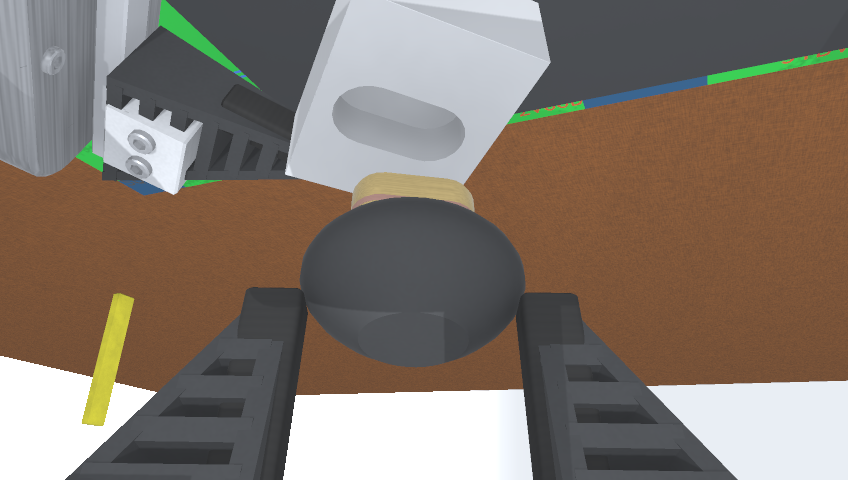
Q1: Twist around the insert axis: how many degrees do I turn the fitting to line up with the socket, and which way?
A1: 15°, clockwise

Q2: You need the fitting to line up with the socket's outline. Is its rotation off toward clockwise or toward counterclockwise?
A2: It's off toward counterclockwise.

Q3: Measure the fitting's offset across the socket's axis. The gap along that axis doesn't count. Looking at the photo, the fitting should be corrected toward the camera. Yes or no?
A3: Yes

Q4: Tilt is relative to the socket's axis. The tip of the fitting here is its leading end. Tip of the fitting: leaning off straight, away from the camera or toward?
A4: Away

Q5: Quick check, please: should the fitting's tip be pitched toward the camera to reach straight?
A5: Yes

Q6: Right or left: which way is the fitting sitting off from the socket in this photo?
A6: right

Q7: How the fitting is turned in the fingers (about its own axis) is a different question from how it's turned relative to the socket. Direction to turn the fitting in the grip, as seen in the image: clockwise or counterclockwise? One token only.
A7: counterclockwise

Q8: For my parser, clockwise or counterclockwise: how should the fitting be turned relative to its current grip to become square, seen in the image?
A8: counterclockwise
